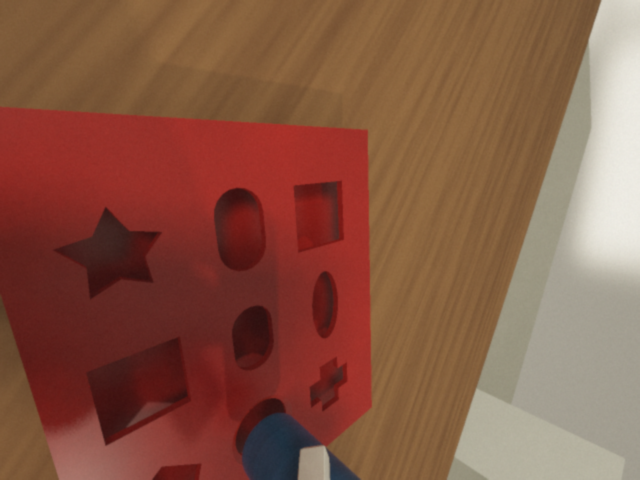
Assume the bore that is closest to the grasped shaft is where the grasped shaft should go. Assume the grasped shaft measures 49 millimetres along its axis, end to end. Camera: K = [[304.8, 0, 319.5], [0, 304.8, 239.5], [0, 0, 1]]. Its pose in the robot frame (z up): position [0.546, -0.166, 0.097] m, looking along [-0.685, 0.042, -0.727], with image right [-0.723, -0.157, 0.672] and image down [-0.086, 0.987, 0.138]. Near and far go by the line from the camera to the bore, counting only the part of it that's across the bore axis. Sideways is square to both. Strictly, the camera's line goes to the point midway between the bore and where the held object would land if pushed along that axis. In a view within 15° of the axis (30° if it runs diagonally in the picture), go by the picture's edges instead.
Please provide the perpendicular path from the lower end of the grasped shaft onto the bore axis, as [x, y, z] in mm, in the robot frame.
[-5.5, 3.9, 0.0]

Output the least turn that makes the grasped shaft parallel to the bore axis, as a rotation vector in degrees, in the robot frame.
[-9, -9, 0]

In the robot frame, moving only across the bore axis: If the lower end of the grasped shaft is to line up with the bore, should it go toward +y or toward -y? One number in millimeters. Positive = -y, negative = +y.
-3.9

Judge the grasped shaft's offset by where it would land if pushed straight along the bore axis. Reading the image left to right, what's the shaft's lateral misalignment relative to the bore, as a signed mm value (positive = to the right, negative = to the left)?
-1.6 mm

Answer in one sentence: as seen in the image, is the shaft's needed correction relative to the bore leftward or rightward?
Its needed correction is rightward.

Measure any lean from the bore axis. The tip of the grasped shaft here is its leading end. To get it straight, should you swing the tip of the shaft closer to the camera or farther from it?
closer

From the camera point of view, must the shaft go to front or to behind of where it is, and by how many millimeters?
To behind, 6.6 mm
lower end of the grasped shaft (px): (272,446)
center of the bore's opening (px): (264,429)
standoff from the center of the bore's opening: 12.6 mm
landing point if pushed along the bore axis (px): (253,424)
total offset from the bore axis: 6.8 mm
